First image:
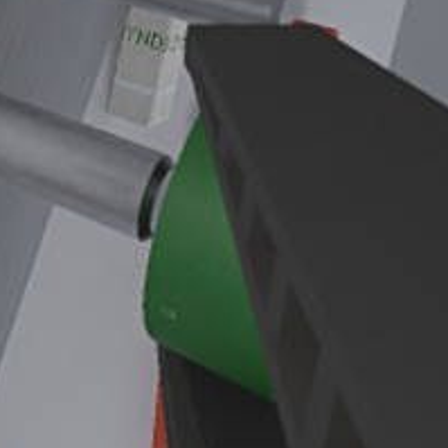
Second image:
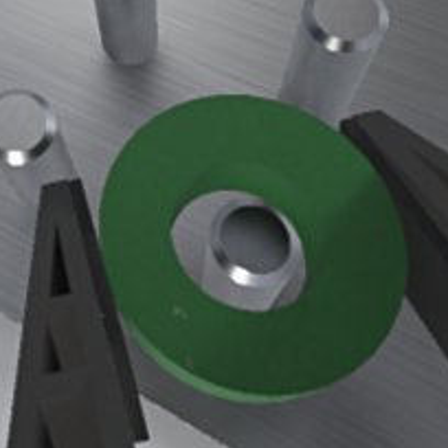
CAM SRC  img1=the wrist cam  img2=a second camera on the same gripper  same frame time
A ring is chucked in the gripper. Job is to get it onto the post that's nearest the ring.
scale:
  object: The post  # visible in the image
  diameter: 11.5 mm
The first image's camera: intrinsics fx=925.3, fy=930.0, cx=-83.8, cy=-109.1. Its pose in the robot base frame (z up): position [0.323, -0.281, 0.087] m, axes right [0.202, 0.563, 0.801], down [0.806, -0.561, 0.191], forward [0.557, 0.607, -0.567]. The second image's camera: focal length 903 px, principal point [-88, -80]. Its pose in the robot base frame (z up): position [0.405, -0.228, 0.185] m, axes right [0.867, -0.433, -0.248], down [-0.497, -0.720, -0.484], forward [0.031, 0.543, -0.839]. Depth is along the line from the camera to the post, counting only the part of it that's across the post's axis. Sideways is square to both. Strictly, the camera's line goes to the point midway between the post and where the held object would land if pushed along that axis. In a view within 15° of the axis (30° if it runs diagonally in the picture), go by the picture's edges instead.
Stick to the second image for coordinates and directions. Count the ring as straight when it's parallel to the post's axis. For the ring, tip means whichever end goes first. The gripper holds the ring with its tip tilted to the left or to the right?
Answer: The tip is tilted to the left.

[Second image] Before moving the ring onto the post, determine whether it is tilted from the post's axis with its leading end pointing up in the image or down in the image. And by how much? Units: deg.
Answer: Down, 1°

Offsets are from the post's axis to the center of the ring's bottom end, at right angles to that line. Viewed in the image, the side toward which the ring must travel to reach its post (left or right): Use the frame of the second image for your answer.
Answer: Right

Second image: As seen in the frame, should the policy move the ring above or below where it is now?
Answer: Above

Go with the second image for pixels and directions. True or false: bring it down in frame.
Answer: False

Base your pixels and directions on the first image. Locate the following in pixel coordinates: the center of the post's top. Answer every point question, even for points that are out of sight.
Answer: [165, 202]

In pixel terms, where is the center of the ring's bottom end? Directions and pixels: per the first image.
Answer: [197, 202]

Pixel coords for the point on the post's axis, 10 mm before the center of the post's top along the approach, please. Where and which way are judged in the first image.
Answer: [243, 233]

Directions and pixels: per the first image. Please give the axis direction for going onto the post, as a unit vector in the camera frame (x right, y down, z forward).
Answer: [-0.80, -0.19, 0.57]

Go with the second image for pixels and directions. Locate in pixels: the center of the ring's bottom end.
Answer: [235, 256]

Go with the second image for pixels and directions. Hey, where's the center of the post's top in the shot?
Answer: [255, 239]

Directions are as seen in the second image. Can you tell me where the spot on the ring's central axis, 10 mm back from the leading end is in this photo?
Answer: [242, 240]

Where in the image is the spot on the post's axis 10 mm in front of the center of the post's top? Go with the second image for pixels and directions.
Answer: [260, 223]

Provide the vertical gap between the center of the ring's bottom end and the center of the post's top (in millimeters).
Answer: 5 mm

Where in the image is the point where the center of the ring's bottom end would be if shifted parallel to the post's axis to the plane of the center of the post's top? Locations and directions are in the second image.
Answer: [233, 262]

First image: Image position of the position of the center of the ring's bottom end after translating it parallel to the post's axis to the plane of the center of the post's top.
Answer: [160, 188]
